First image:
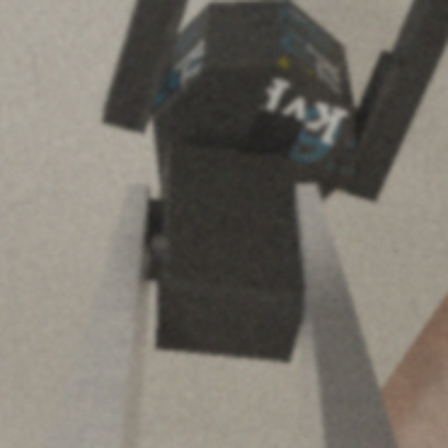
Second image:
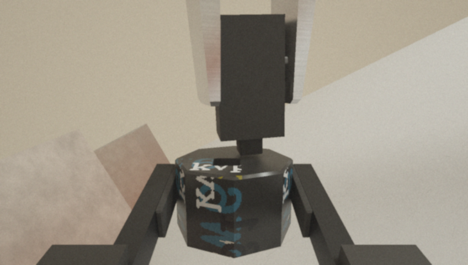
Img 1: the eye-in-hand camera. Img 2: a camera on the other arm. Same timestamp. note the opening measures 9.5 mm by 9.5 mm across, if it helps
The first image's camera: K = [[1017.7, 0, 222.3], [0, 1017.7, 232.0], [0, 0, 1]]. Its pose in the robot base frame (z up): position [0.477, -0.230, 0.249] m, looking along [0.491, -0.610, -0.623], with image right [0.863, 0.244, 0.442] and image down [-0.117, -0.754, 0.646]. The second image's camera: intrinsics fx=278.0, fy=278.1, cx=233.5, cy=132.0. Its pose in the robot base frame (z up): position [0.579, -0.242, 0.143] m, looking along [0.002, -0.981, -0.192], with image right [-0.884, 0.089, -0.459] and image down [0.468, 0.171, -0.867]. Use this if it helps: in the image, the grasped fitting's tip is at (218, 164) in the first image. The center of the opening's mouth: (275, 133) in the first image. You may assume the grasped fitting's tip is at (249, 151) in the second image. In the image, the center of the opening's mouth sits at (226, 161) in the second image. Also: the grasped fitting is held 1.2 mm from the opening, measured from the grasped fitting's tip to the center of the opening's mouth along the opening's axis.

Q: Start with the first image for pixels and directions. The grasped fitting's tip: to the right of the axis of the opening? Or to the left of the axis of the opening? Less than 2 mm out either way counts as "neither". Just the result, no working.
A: left

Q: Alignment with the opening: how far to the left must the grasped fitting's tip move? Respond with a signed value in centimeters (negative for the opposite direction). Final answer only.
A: -1.14

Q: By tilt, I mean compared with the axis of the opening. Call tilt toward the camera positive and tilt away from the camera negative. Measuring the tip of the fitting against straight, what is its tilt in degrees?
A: -2.2°

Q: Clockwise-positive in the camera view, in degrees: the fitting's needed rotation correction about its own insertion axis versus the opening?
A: 8.8°

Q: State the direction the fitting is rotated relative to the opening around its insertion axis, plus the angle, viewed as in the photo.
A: counterclockwise, 8.8°

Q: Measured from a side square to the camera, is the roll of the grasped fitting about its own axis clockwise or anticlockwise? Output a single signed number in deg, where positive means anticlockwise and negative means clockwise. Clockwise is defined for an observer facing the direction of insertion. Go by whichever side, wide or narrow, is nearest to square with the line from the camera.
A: -14.3

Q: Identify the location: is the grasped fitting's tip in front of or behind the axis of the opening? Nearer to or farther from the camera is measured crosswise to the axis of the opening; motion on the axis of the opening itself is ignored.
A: behind

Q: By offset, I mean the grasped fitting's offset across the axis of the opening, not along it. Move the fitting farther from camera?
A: No

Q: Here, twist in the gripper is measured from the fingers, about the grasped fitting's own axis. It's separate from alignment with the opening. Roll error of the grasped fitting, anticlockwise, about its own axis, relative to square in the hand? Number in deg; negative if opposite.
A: -10.4

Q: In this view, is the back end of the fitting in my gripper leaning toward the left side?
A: No
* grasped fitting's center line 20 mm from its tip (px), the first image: (223, 223)
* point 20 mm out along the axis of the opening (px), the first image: (279, 194)
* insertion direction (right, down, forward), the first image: [0.01, -0.63, 0.78]
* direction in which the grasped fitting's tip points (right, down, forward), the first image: [-0.05, -0.59, 0.80]
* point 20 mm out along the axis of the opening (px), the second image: (226, 103)
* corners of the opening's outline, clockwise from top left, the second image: (213, 158), (240, 158), (240, 165), (211, 165)
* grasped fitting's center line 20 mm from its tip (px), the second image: (247, 98)
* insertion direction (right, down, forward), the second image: [0.00, 0.99, 0.17]
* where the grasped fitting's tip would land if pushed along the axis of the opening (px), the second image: (249, 154)
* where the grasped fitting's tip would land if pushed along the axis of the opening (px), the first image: (218, 161)
